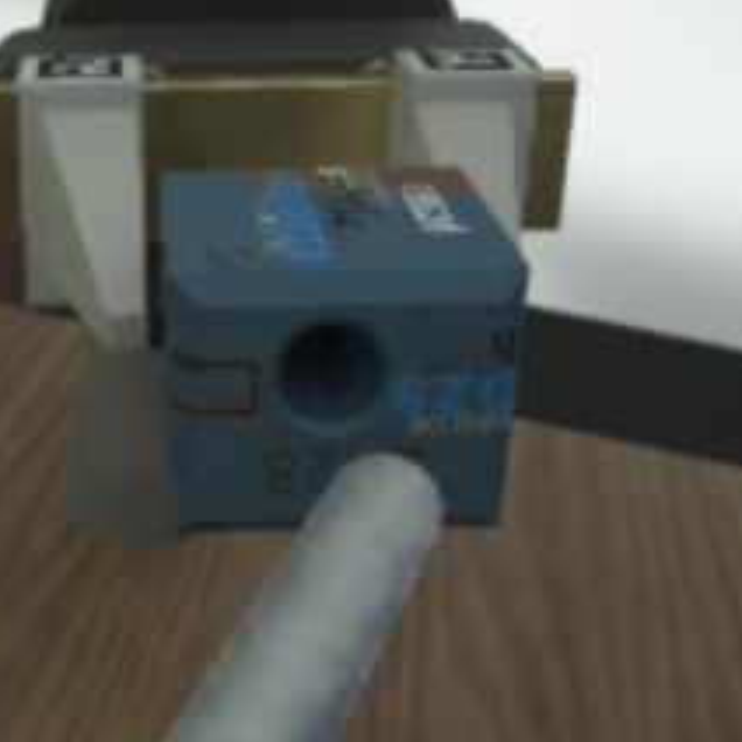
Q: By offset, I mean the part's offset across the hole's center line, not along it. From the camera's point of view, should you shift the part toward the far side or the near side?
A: The near side

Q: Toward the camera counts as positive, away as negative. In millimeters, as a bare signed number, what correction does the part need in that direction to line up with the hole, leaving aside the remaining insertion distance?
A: 2.6

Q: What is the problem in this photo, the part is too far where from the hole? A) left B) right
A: B

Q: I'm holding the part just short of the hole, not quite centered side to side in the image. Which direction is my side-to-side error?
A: Rightward.

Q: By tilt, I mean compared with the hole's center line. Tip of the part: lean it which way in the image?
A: Left

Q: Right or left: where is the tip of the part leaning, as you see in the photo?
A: right
